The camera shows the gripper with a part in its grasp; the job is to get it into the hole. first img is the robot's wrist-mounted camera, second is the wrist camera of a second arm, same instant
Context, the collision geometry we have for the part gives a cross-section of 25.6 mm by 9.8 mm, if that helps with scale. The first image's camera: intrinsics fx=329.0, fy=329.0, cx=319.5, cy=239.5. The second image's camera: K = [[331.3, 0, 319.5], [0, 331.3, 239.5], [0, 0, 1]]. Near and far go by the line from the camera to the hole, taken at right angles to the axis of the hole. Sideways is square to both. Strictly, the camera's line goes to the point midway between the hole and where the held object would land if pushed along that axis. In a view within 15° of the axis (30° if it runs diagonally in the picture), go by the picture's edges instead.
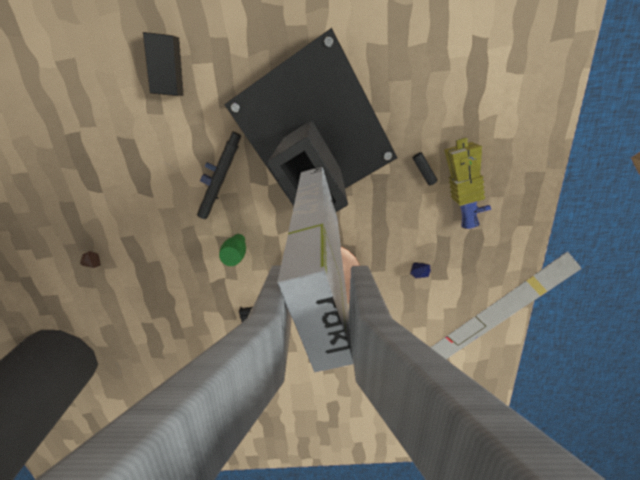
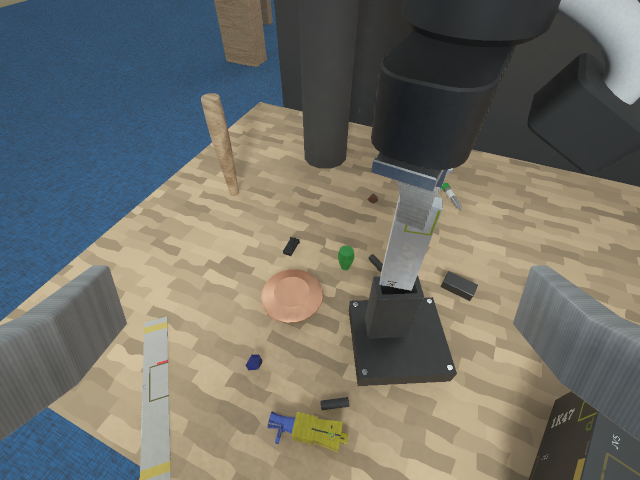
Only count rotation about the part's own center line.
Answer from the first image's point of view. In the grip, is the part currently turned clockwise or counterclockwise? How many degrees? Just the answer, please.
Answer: counterclockwise, 16°
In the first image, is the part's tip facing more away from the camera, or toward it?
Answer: away
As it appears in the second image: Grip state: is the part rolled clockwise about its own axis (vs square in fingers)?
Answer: no
